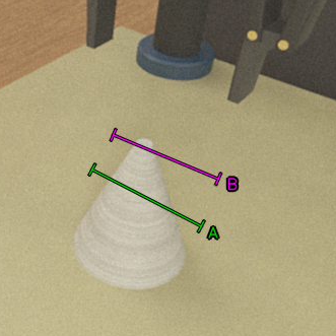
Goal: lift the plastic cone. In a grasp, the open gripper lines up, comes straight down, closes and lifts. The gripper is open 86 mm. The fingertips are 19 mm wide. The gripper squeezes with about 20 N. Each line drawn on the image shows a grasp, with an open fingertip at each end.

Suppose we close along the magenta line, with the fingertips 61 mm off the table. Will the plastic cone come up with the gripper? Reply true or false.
false
